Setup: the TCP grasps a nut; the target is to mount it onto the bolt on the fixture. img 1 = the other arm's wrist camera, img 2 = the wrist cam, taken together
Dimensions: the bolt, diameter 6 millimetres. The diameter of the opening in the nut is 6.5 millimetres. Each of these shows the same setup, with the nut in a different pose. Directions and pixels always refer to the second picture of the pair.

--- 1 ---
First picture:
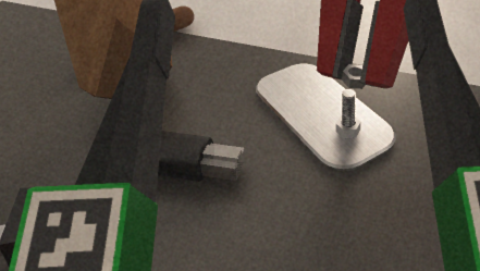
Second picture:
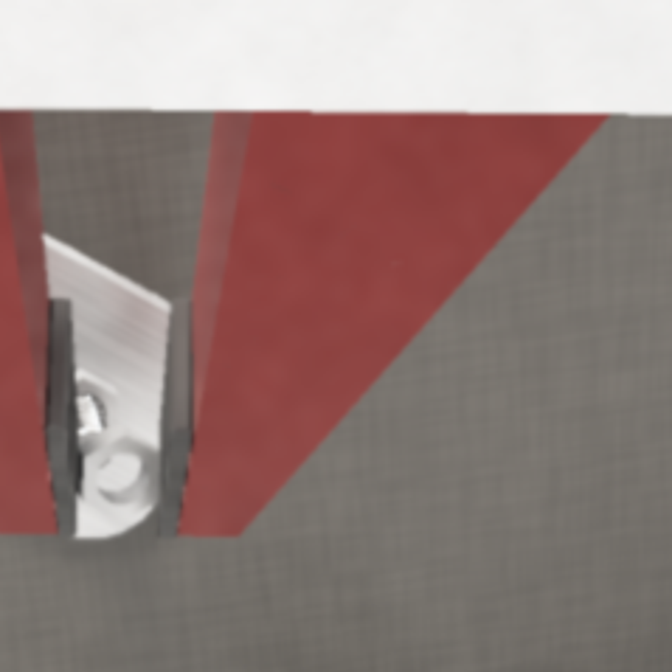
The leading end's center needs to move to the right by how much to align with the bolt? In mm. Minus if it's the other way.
-2.4

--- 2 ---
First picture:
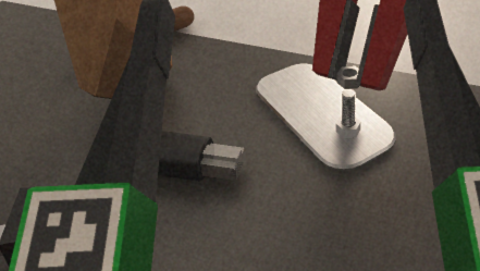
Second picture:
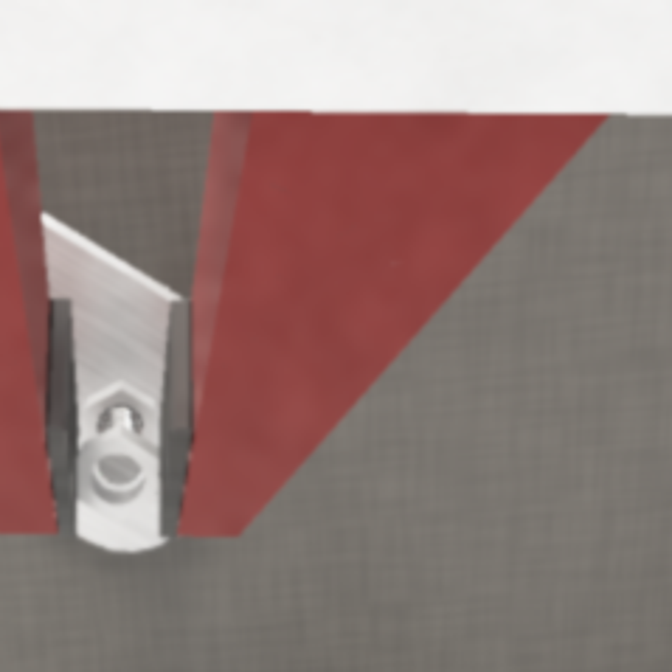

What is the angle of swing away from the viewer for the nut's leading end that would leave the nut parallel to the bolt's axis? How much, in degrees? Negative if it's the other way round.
-0.5

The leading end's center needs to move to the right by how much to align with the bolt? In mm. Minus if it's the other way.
0.0

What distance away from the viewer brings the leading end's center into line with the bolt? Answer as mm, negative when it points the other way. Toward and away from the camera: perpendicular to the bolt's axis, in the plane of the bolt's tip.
+1.2

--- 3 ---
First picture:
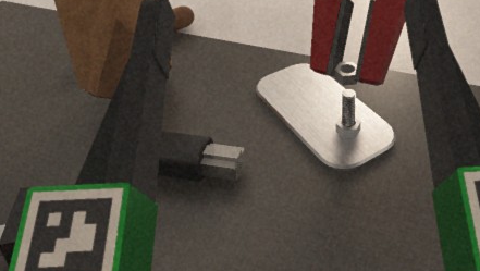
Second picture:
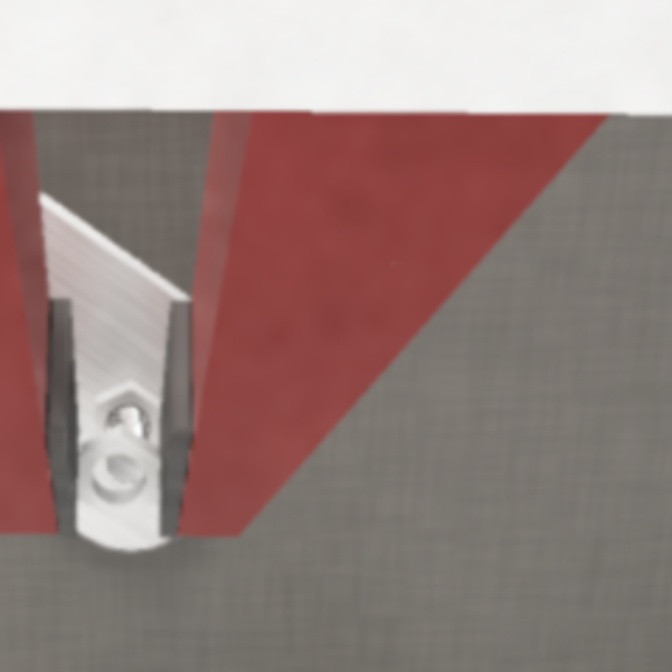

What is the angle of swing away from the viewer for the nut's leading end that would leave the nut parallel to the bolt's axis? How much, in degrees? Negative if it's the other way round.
+0.1

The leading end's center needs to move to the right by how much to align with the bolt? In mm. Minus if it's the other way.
+1.2

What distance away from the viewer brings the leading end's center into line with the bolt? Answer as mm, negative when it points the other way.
+1.6
